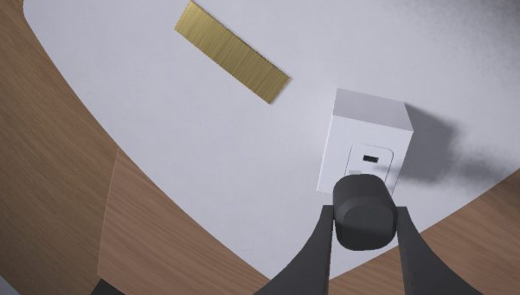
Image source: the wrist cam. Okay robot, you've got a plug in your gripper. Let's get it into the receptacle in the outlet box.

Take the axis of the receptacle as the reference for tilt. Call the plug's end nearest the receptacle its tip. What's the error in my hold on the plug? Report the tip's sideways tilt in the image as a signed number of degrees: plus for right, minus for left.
-7.8°

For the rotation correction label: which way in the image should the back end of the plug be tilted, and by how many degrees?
Left, 7.8°

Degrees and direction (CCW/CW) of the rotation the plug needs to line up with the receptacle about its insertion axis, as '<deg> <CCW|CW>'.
10.9 CW

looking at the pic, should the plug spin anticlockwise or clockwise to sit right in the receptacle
clockwise

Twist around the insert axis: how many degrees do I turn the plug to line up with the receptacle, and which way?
10.9°, clockwise

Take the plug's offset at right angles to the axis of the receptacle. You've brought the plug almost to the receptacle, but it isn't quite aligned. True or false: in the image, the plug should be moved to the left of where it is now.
False

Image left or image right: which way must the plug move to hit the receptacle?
Image right

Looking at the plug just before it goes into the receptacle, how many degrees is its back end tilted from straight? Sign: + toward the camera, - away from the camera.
+10.5°
